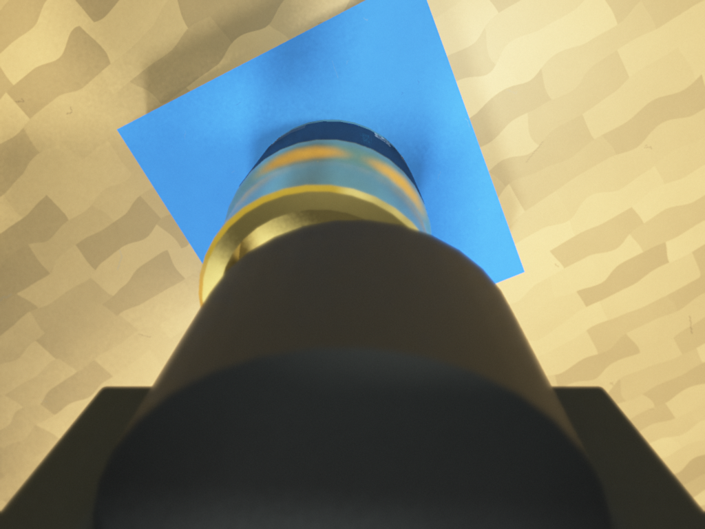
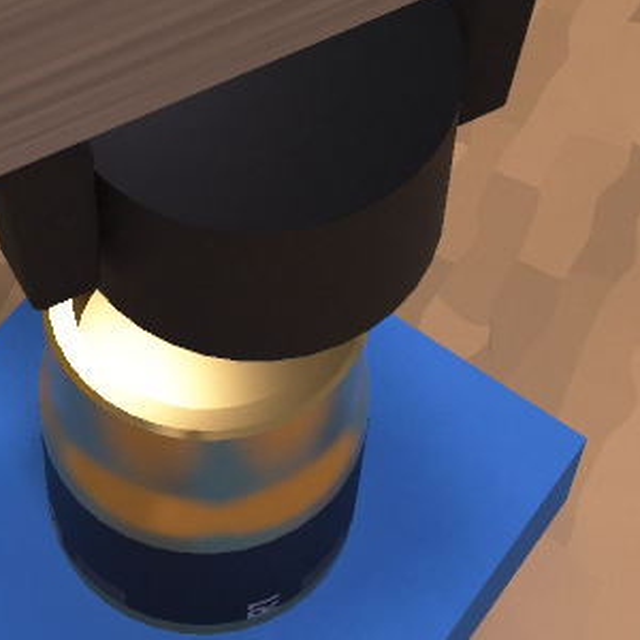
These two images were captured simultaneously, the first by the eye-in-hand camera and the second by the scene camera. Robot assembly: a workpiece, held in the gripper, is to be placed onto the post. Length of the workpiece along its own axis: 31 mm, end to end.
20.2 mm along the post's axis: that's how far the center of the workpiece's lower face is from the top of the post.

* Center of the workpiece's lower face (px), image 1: [356, 374]
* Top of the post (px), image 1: [321, 305]
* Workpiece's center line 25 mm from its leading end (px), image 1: [350, 511]
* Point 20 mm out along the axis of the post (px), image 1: [313, 368]
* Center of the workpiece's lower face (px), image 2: [255, 193]
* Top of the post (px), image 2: [206, 285]
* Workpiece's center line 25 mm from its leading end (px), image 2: [256, 83]
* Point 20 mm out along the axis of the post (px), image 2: [208, 207]
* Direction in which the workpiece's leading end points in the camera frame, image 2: [0.01, 0.62, 0.79]
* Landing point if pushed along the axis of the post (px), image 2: [250, 272]
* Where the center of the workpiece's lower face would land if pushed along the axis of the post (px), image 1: [355, 310]
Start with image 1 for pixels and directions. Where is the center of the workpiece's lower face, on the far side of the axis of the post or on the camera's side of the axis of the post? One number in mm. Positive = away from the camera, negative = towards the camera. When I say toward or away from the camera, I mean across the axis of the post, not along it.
0.6
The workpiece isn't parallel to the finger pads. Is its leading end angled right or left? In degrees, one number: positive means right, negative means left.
2
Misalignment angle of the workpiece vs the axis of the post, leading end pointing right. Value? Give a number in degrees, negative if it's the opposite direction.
2
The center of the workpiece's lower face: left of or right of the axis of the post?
Right
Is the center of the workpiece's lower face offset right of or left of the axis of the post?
Right
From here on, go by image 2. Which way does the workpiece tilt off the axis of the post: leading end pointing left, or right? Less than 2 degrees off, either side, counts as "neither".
neither
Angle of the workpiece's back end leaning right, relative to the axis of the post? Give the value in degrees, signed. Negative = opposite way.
-1
